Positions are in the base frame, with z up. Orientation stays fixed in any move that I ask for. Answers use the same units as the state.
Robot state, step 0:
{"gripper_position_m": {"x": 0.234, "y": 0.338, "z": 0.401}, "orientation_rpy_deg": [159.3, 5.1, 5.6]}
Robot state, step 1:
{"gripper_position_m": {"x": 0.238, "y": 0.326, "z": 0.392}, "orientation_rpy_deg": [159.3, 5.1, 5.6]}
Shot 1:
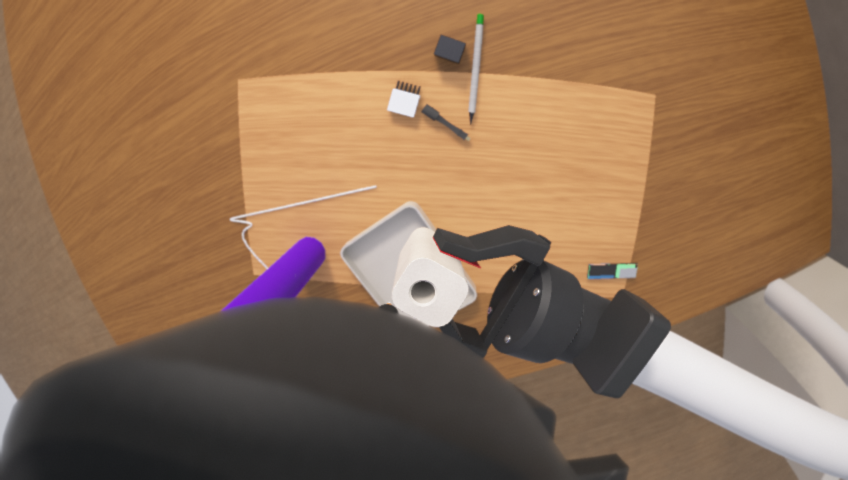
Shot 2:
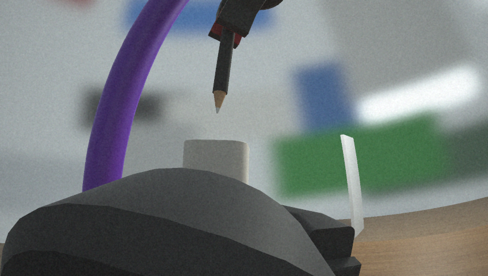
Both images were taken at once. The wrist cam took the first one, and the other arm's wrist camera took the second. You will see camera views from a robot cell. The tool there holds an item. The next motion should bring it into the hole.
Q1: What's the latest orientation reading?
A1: [159.3, 5.1, 5.6]
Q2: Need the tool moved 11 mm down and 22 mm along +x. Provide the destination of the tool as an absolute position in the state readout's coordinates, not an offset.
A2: {"x": 0.260, "y": 0.326, "z": 0.381}
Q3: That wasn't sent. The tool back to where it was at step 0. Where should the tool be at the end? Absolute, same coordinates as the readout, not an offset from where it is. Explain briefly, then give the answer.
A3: Now at {"x": 0.238, "y": 0.326, "z": 0.392}
Move by {"x": -0.004, "y": 0.012, "z": 0.009}
x: 0.238 - 0.004 = 0.234
y: 0.326 + 0.012 = 0.338
z: 0.392 + 0.009 = 0.401
Final answer: {"x": 0.234, "y": 0.338, "z": 0.401}
